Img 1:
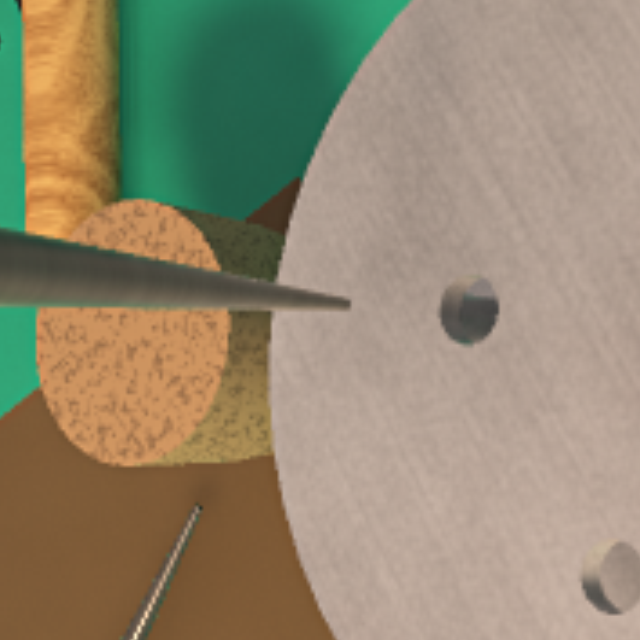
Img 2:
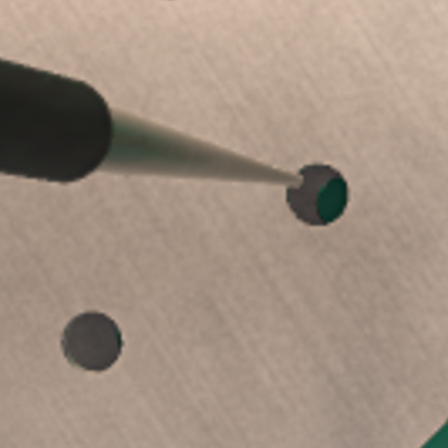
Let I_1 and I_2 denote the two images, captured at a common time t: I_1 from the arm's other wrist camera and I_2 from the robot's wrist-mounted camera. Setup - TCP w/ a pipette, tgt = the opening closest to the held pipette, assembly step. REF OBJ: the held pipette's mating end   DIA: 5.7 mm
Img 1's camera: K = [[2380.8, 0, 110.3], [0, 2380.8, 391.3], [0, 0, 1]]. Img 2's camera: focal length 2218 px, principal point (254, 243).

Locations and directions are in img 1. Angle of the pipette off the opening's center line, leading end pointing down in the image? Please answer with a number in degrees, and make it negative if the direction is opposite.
0
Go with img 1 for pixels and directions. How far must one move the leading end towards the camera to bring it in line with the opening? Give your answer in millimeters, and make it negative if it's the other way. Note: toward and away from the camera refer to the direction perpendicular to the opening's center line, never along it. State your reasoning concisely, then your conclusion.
Leading end at (345, 304), opening at (468, 309)
Gap along the axis ≈ 17.7 mm
Pushed straight in, it lands at (469, 317)
Its miss has a component of 1.8 px closer to the camera
Scale that way ≈ 9.27 px/mm
Offset = 1.8 / 9.27 = 0.2 mm
Final answer: -0.2
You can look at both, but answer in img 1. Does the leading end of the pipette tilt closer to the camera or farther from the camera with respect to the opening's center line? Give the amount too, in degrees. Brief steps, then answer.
Leading end at (345, 304)
30 mm back along its center line: (153, 283)
If it were straight, that would be at (93, 276)
The difference has a component of 55.5 px closer to the camera
At about 9.81 px/mm, that's 55.5 / 9.81 = 5.7 mm
Its tail end leans asin(5.7 / 30) = 11° that way, so its leading end points farther from the camera
Final answer: farther, 11 degrees
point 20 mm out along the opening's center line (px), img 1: (326, 293)
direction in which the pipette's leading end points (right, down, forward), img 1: [0.55, 0.02, 0.84]
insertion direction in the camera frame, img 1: [0.69, 0.04, 0.72]
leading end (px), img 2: (297, 180)
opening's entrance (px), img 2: (317, 194)
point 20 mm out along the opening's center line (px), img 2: (295, 187)
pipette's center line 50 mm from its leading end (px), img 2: (93, 136)
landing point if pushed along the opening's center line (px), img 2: (316, 187)
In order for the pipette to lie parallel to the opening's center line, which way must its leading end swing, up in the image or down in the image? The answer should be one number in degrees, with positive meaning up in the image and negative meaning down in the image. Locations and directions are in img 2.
1
